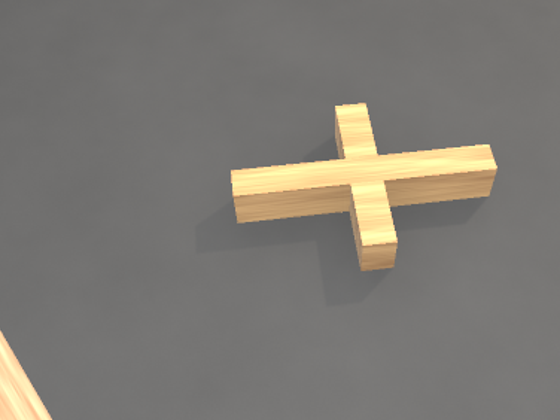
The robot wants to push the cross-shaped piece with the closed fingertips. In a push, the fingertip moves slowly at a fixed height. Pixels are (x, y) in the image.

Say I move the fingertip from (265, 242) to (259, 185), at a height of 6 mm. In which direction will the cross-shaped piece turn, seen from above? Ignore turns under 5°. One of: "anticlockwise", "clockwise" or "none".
clockwise
